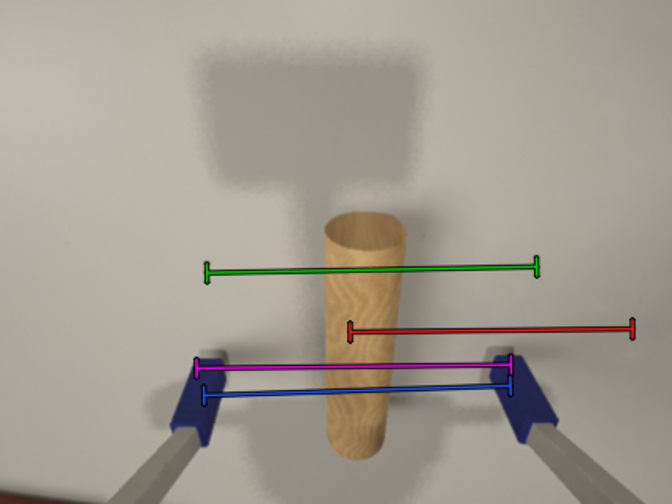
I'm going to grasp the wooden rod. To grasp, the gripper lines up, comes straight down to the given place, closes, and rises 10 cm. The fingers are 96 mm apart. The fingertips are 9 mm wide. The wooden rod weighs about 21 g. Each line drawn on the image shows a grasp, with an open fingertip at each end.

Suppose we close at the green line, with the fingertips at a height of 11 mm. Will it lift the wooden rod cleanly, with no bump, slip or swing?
Yes
